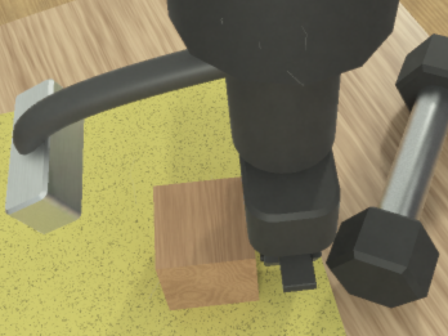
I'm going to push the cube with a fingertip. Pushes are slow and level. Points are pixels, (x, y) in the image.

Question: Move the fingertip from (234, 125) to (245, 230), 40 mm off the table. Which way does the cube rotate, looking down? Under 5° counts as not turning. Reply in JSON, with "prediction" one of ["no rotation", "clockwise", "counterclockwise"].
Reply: {"prediction": "clockwise"}

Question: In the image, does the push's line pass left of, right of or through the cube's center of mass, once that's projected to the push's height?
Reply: Right of it

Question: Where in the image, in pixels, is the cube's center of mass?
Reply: (207, 244)
